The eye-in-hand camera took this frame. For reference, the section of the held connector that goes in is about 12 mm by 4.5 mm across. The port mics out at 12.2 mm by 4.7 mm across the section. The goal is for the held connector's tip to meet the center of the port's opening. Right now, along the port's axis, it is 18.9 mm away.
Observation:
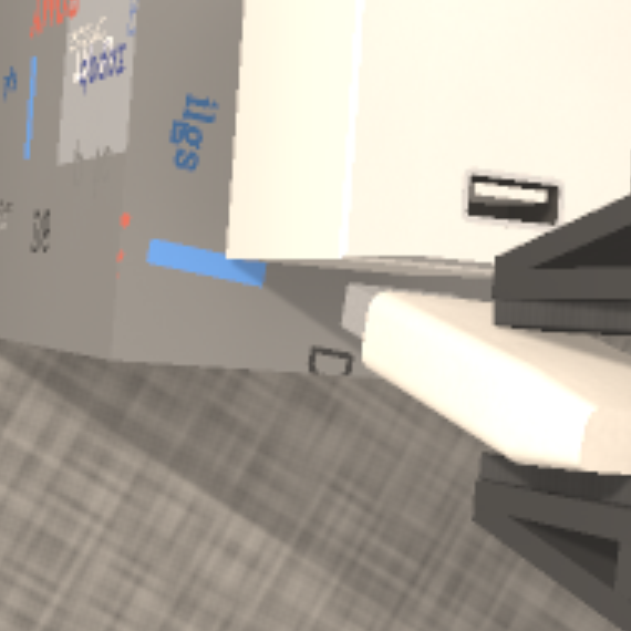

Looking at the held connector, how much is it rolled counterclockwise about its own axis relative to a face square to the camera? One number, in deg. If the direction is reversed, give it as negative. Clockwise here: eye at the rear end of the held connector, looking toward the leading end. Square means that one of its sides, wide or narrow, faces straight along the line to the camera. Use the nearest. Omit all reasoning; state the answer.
20

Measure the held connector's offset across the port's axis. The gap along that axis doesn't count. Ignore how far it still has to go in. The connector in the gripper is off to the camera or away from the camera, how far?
To the camera, 24.6 mm.

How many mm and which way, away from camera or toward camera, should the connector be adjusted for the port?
24.6 mm away from the camera.

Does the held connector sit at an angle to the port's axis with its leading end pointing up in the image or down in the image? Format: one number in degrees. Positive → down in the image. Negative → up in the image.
-10

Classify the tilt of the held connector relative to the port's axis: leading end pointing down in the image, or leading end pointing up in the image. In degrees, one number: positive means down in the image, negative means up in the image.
-10

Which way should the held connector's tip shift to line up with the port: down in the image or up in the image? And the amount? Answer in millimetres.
11.9 mm up

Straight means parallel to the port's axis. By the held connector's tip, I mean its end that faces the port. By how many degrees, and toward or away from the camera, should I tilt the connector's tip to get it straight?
3 degrees, toward the camera.

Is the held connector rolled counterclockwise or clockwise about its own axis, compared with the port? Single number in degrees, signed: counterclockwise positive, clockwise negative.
-1
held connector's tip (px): [397, 310]
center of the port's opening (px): [513, 200]
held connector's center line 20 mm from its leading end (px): [484, 356]
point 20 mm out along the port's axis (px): [607, 195]
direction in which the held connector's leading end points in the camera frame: [-0.23, -0.26, 0.94]
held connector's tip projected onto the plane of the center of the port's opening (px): [322, 305]
